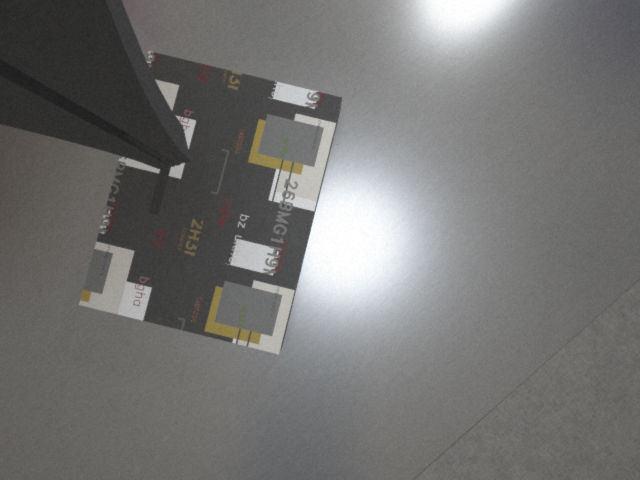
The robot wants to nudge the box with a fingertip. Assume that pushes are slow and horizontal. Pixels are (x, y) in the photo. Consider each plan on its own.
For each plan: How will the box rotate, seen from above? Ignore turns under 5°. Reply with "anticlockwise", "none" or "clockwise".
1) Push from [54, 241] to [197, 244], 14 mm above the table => anticlockwise
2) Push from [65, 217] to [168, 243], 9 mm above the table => anticlockwise
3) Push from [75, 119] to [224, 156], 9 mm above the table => clockwise
